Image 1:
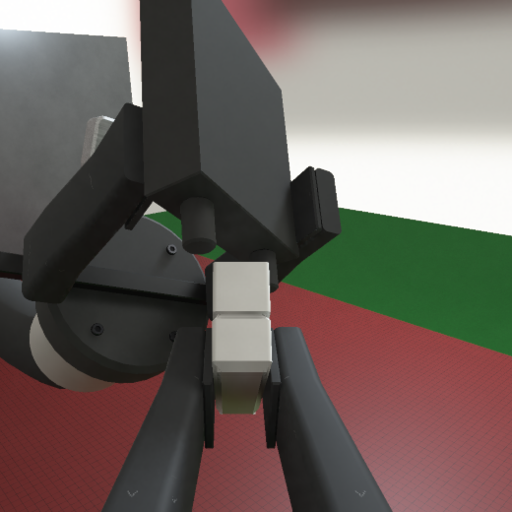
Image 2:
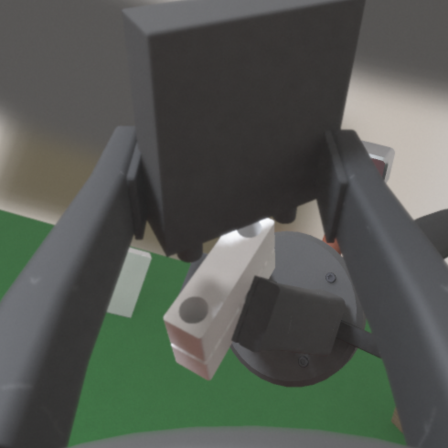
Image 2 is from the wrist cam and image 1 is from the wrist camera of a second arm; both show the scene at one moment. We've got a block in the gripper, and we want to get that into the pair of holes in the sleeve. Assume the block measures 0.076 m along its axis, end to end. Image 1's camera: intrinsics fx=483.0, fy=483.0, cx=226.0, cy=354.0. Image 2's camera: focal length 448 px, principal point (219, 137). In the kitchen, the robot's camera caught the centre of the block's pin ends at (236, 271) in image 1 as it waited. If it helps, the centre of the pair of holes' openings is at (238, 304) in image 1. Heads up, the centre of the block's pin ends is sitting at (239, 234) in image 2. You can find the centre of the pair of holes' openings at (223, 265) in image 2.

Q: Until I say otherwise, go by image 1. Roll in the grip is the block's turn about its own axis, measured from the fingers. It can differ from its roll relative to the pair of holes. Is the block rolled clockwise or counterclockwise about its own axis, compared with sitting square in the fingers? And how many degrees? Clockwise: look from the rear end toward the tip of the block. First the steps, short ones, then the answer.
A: Across its tip, its midline runs from (223, 275) to (248, 267)
Square in the fingers, that would run from (228, 276) to (243, 265)
So it's rolled about 29° counterclockwise
Final answer: Counterclockwise, 29°

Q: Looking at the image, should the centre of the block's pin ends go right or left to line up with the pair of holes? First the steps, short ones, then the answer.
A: Tip at (236, 271), pair of holes at (238, 304)
Gap along the axis ≈ 5.6 mm
Pushed straight in, it lands at (236, 290)
Its miss has a component of 2.3 px left
Scale that way ≈ 3.61 px/mm
Offset = 2.3 / 3.61 = 0.6 mm
Final answer: Right

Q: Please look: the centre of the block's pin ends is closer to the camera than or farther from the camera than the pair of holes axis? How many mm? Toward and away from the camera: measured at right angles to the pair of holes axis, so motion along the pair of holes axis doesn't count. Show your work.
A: Image 1: tip at (236, 271), pair of holes at (238, 304)
Image 2: tip at (239, 234), pair of holes at (223, 265)
Let g be the gap along the axis, d the offset away from image 1's camera, and s the offset to the right in image 1
s ≈ -0.6 mm
In image 1 it looks 9.1 mm out along the axis: 0.91 g - 0.42 d = 9.1
In image 2 it looks 6.3 mm across the axis (right is positive): -0.62 d - 0.79 s = 6.3
Solving: g = 5.7 mm, d = -9.4 mm
Final answer: Closer, 9.4 mm

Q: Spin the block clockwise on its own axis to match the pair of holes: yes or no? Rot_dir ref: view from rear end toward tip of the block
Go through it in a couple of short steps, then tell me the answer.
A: Across its tip, its midline runs from (223, 275) to (248, 267)
Matched to the pair of holes, that would run from (221, 272) to (250, 270)
So it's rolled about 32° clockwise
Final answer: No

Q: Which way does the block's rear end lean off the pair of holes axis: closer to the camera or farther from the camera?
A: Closer
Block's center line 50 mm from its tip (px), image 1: (224, 115)
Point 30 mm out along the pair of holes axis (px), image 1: (237, 215)
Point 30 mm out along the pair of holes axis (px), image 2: (214, 198)
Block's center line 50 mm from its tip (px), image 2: (245, 101)
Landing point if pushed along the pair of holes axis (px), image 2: (240, 245)

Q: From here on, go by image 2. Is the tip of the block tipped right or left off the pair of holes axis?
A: Left

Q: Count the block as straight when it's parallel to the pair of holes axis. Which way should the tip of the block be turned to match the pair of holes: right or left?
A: Right
